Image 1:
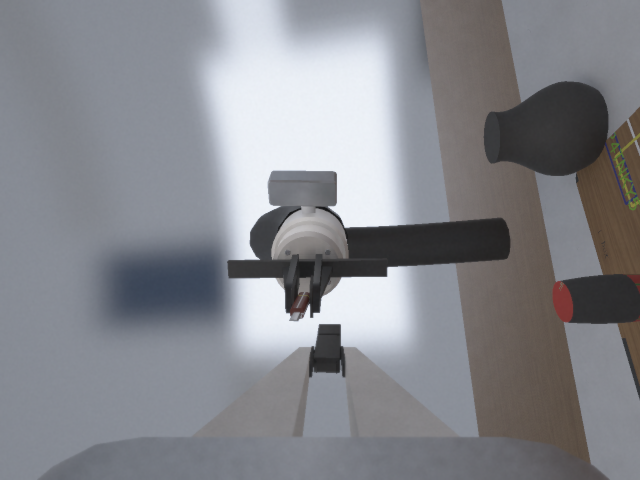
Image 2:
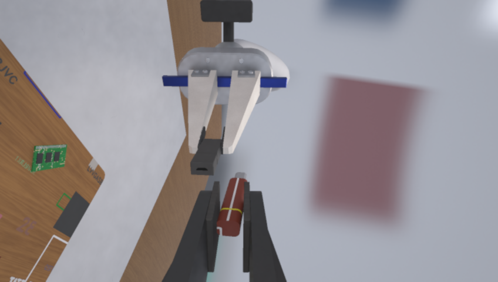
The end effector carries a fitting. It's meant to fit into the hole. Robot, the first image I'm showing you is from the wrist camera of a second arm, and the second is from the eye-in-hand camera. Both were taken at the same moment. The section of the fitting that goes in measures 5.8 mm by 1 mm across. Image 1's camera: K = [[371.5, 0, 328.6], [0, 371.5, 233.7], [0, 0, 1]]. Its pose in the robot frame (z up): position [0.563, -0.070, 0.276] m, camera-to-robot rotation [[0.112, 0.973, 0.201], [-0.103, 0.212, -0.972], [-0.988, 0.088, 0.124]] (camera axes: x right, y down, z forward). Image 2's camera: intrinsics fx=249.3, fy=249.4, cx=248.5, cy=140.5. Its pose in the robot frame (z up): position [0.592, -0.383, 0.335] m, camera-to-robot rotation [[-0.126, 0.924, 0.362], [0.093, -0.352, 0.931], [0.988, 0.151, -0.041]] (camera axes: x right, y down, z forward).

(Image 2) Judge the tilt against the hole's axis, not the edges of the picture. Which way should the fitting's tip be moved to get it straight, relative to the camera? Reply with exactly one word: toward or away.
away

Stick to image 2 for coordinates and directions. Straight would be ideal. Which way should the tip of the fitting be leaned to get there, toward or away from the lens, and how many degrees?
Away from the lens, 2°

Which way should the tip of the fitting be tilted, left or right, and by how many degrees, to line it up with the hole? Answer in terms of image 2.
Left, 3 degrees

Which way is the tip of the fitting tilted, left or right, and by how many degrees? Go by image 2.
Right, 3 degrees

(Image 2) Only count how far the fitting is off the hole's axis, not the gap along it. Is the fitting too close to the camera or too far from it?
Too close

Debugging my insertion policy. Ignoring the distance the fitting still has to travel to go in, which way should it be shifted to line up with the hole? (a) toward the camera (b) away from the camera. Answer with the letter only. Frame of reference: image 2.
b

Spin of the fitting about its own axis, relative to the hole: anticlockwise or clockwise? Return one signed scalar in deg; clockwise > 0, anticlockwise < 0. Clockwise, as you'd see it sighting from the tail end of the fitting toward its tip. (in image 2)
0
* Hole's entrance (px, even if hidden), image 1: (330, 330)
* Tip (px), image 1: (293, 320)
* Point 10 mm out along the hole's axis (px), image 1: (330, 322)
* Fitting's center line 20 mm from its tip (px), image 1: (299, 307)
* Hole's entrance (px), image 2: (201, 169)
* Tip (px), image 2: (241, 173)
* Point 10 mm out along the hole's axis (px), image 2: (197, 178)
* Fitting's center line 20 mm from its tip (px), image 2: (235, 196)
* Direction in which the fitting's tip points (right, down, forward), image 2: [0.09, -0.38, 0.92]
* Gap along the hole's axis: 7 mm
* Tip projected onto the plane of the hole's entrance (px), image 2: (242, 166)
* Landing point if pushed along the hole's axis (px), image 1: (291, 325)
